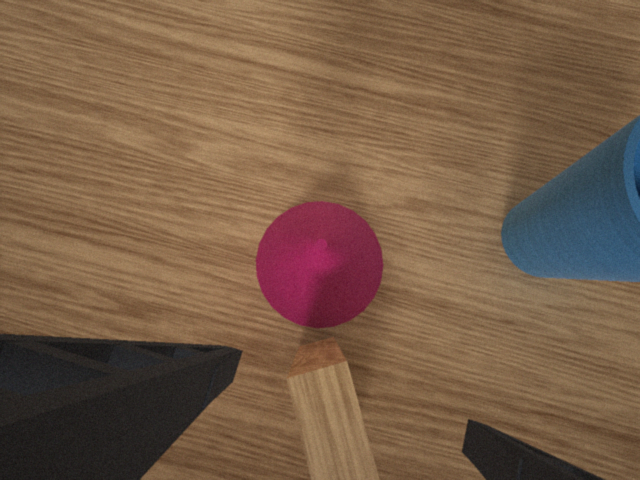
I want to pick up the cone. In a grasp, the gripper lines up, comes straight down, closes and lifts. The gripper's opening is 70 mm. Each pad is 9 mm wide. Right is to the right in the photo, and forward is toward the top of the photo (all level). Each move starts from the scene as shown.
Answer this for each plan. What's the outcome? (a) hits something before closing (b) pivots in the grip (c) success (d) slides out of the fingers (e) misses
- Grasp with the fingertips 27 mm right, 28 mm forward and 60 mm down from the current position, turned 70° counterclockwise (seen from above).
a
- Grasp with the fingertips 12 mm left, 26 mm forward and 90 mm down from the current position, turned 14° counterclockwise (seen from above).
d
